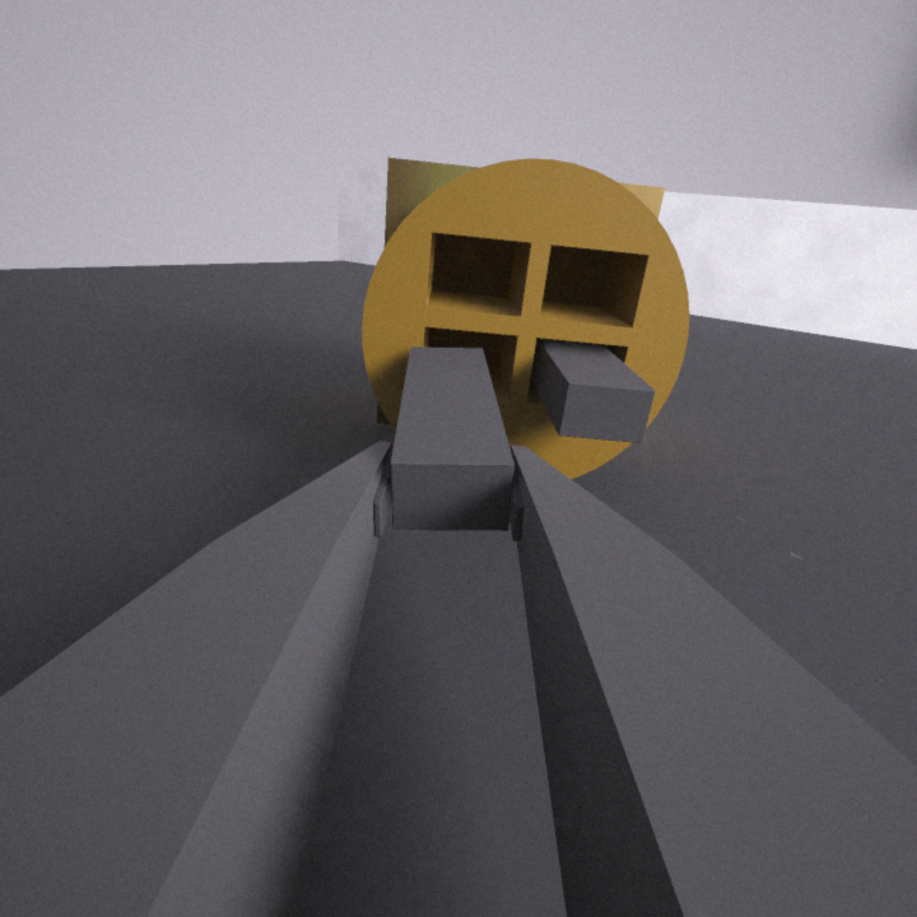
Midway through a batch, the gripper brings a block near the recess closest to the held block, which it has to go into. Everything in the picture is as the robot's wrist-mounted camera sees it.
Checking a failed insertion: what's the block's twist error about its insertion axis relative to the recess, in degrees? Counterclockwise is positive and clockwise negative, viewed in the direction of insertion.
4°
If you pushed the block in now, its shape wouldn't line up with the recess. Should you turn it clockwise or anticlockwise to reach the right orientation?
Turn it clockwise.
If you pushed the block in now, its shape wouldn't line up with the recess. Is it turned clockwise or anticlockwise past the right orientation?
It's turned anticlockwise past it.
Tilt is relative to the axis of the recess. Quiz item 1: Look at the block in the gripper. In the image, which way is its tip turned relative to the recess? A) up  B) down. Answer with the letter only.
A
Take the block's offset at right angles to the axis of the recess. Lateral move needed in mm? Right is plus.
7.4 mm
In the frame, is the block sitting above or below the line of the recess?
Below
